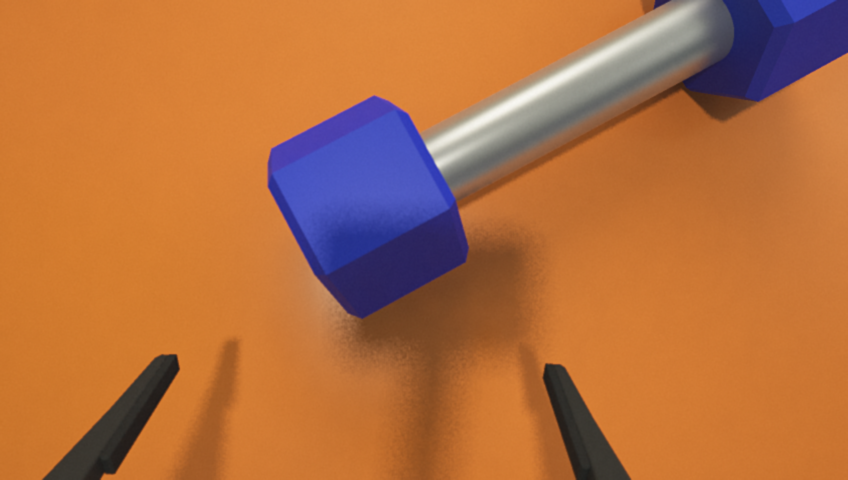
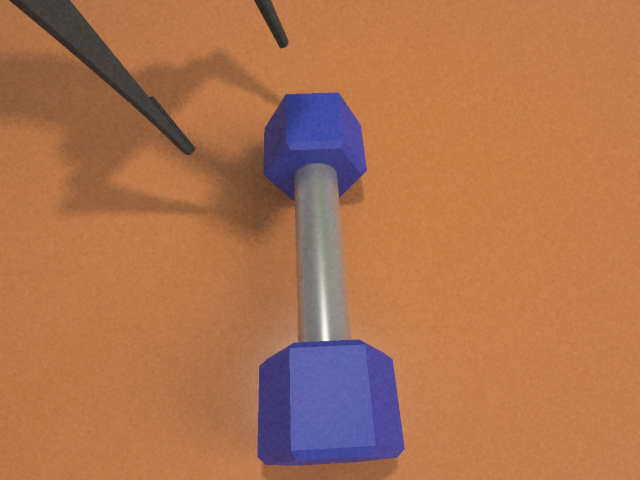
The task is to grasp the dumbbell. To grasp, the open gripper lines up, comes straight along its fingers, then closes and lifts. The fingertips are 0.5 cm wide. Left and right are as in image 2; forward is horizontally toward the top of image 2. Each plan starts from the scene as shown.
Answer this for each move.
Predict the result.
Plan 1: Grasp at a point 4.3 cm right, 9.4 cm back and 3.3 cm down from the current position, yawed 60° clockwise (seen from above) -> It's held firmly, and lifts cleanly.
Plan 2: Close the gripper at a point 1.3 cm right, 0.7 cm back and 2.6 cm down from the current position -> It slips out as the fingers close.
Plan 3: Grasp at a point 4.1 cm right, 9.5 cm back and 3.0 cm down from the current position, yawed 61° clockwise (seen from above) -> It's held firmly, and lifts cleanly.
